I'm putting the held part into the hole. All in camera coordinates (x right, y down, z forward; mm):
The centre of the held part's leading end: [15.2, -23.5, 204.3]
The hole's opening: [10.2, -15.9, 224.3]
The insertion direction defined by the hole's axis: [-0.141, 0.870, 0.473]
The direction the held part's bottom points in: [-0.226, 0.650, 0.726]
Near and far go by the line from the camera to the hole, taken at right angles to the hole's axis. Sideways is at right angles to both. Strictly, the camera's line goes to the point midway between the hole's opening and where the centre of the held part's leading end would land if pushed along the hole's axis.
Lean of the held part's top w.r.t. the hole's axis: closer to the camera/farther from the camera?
closer
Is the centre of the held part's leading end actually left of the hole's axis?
no
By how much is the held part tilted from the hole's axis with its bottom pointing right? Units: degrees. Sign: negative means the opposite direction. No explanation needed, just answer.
-8
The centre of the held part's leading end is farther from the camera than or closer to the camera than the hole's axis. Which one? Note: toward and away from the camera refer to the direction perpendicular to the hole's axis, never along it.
closer
